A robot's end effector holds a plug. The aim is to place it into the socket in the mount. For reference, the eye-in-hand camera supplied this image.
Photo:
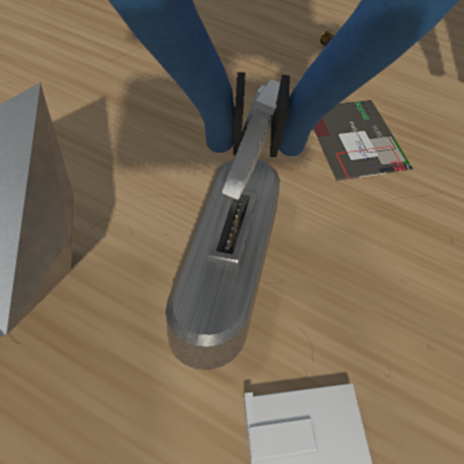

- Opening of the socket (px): (233,222)
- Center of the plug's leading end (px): (238,180)
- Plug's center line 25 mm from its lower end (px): (267,105)
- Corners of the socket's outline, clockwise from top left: (234,192), (250,195), (233,254), (215,251)
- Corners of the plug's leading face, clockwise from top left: (239,162), (254,168), (237,200), (221,193)
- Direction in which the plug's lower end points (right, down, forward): [-0.36, 0.88, 0.31]
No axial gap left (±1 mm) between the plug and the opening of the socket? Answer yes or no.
No
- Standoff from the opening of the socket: 14.5 mm
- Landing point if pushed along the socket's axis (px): (236,212)
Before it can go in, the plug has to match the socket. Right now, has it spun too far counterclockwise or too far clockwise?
clockwise
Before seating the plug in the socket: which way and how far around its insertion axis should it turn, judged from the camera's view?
counterclockwise 4°
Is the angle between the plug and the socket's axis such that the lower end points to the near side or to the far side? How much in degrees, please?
Near side, 19 degrees
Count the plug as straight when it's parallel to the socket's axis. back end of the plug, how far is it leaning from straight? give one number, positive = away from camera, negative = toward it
+19°
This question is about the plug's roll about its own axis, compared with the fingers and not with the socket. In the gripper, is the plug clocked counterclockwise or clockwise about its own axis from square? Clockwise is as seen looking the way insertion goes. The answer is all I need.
Clockwise
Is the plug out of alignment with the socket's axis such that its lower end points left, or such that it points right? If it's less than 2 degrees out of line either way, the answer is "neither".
Left
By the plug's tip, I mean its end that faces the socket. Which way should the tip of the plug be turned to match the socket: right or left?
Right
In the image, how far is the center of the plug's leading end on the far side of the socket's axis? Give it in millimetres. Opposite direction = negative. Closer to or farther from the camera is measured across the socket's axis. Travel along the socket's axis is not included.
4.0
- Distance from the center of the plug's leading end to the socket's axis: 4.0 mm
